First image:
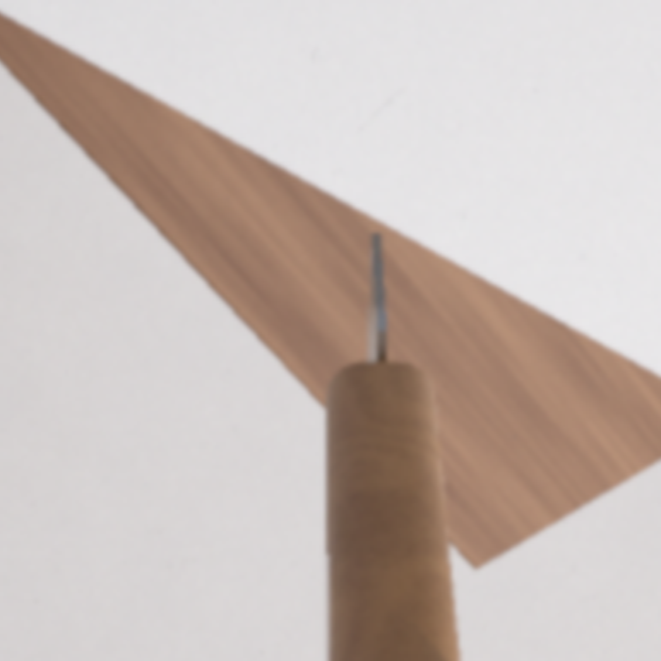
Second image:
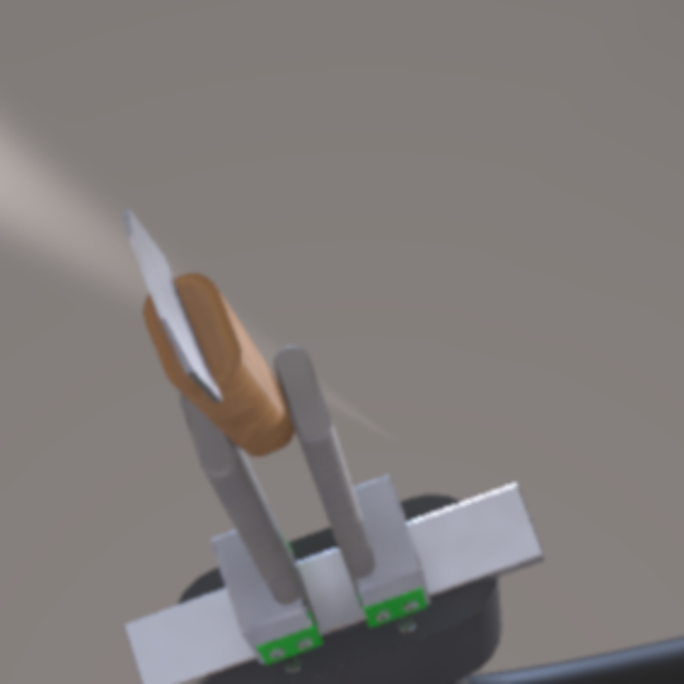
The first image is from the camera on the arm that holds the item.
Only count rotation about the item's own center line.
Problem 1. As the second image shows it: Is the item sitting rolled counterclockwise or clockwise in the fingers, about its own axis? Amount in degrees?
counterclockwise, 2°
